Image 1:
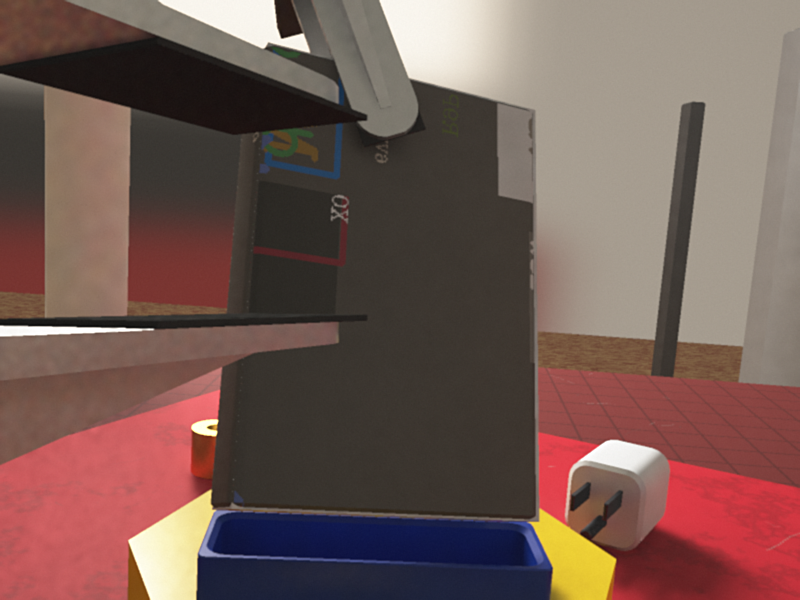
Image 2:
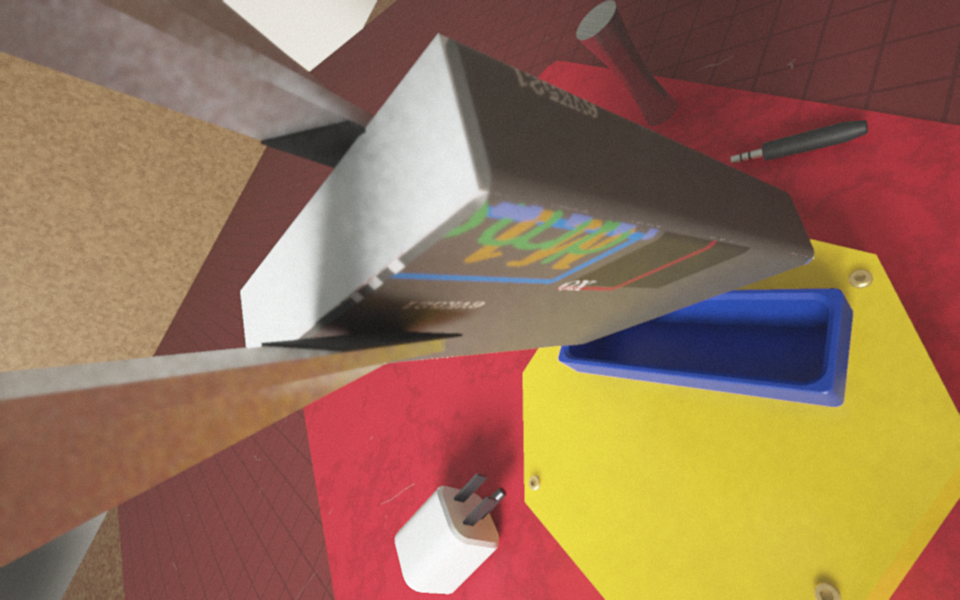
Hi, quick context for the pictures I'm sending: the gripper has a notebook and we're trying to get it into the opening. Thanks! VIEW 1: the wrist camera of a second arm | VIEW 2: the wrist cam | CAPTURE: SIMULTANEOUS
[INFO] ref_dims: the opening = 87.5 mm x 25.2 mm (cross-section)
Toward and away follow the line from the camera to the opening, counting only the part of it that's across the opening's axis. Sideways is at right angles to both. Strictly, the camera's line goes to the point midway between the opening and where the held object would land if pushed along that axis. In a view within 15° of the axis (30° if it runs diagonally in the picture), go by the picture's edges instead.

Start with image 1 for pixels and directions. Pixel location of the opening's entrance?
(376, 537)
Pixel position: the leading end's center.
(379, 515)
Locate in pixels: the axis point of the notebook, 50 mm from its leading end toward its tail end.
(385, 328)
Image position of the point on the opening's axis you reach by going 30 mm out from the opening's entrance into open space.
(382, 433)
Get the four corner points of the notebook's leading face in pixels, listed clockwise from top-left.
(209, 509), (229, 508), (537, 521), (499, 521)
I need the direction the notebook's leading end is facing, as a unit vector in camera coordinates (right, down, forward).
[-0.03, 0.97, -0.26]
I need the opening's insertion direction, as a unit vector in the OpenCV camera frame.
[-0.07, 0.99, 0.16]
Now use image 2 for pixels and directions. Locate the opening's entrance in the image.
(673, 331)
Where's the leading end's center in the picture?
(666, 279)
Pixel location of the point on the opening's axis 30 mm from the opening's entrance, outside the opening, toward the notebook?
(629, 295)
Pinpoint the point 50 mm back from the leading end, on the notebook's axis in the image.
(574, 274)
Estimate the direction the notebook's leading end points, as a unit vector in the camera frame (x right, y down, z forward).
[0.75, 0.00, 0.66]
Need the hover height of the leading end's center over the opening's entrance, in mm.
12 mm
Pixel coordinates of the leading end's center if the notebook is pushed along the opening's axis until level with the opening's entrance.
(681, 294)
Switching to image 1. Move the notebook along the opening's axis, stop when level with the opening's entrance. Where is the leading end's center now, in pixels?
(376, 560)
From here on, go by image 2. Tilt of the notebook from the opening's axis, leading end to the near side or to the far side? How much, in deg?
Far side, 16 deg
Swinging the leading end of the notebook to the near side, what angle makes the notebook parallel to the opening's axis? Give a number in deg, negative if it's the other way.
16
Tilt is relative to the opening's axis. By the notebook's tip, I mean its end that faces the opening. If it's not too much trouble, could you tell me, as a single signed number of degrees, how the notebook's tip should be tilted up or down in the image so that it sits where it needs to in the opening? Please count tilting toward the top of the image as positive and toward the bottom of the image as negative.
-19°
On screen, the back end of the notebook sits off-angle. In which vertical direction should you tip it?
Up
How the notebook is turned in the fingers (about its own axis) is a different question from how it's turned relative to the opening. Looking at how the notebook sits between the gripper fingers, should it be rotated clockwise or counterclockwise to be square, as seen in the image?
Clockwise
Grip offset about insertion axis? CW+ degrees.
-20°
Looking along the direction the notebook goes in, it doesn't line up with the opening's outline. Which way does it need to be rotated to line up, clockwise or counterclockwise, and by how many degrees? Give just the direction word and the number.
clockwise 20
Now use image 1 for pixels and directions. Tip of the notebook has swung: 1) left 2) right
2
